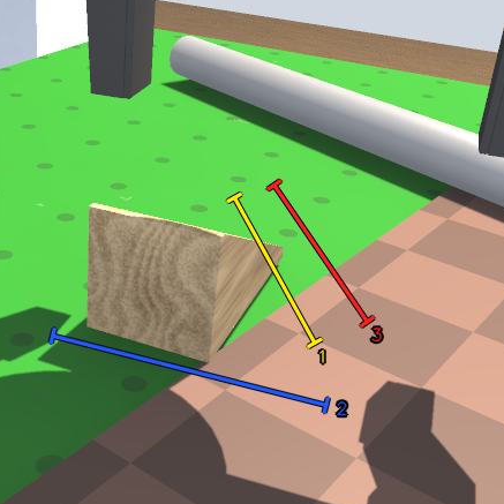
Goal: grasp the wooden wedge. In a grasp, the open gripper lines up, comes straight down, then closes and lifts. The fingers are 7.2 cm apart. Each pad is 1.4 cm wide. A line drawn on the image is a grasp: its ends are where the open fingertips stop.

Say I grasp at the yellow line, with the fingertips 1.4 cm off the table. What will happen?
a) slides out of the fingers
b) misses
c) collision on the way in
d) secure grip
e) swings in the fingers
a
